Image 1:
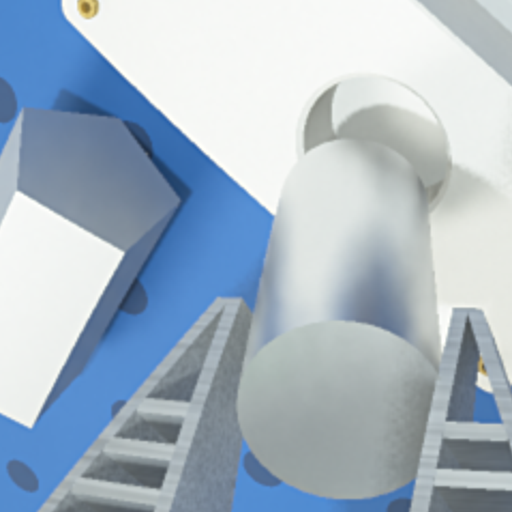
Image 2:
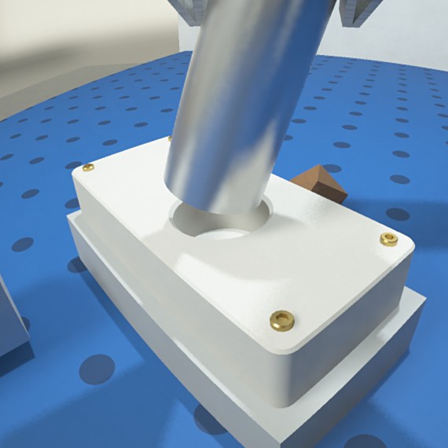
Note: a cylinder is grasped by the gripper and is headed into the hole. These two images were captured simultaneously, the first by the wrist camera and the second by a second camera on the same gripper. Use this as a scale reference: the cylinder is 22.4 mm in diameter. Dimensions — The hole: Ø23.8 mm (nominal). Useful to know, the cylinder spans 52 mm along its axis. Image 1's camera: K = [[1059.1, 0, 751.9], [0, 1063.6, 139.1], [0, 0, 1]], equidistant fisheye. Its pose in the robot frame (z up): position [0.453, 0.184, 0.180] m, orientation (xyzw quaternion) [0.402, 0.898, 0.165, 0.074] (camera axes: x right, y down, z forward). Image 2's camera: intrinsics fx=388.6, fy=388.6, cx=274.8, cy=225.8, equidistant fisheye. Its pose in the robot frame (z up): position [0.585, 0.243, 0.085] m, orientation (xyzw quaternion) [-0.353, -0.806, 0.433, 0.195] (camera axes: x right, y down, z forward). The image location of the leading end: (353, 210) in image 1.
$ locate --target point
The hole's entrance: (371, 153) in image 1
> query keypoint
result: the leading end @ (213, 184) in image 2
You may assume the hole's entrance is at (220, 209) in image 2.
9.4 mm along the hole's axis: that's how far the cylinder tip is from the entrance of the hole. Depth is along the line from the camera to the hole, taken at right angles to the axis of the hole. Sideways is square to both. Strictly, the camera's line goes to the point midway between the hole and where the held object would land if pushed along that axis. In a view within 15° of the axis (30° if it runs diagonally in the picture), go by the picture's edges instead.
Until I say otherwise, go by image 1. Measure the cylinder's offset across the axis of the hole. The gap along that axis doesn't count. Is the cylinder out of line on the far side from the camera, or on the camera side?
On the far side from the camera, 4.0 mm.

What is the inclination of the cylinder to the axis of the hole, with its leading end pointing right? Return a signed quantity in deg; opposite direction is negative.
-13

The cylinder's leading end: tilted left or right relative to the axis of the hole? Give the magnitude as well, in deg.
13 deg left
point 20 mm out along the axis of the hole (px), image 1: (324, 208)
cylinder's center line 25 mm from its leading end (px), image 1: (348, 292)
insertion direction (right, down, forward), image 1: [0.00, -0.36, 0.93]
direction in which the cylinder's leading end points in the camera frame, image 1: [-0.31, -0.34, 0.89]
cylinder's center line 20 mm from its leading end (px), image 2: (238, 100)
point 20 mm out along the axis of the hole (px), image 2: (215, 130)
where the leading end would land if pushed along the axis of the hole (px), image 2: (216, 220)
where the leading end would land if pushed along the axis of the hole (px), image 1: (373, 185)

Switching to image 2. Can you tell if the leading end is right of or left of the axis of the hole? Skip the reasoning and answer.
left

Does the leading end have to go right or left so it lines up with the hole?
right
